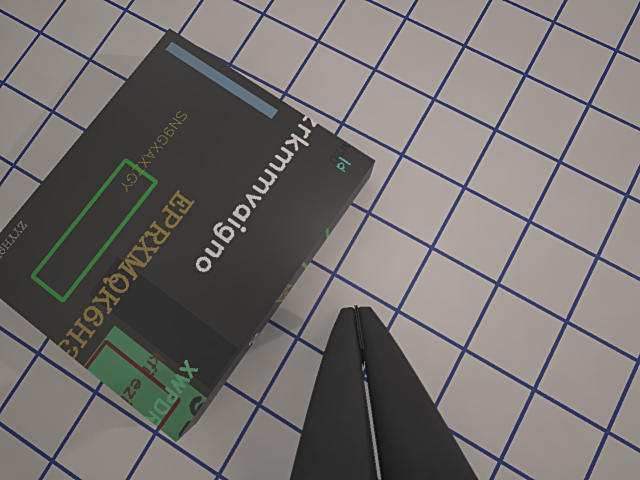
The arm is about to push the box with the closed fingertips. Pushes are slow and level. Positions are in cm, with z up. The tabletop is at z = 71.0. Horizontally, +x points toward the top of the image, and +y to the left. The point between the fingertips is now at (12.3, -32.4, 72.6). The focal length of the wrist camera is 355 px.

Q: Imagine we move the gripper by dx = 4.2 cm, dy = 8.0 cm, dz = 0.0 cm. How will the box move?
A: It slides along with almost no turn.
